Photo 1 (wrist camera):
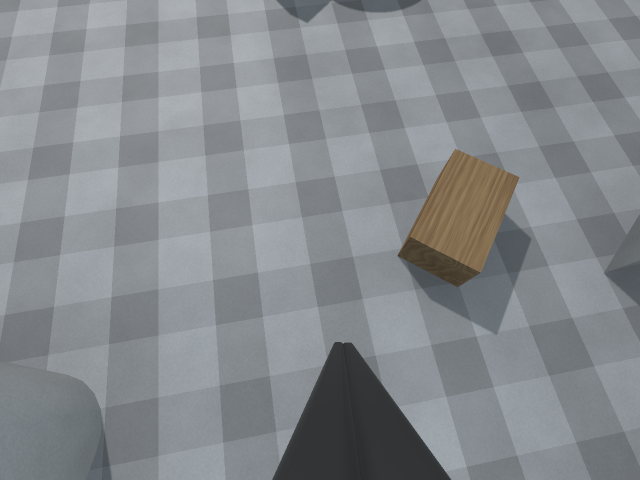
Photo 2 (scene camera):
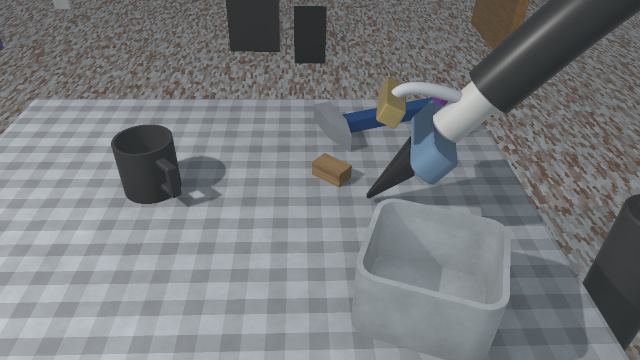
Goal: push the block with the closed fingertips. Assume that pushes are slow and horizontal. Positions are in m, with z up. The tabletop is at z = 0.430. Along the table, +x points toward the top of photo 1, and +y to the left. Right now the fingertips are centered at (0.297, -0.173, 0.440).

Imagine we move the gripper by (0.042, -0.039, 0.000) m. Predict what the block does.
It slides along with almost no turn.
